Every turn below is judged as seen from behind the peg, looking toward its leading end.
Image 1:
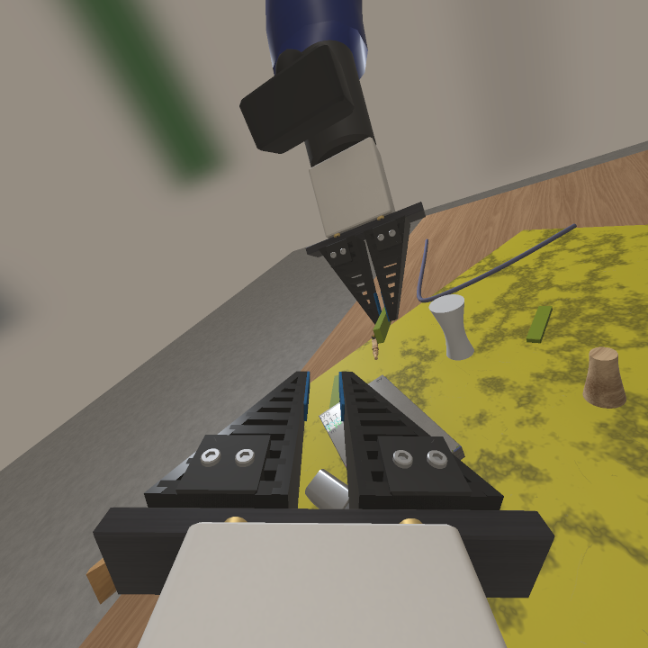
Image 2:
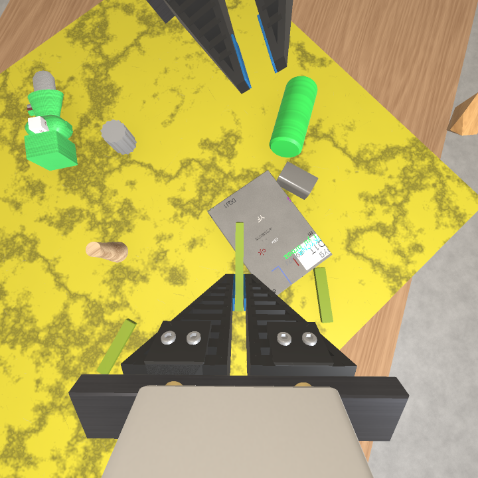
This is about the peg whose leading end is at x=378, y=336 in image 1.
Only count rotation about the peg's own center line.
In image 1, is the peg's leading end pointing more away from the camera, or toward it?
Toward
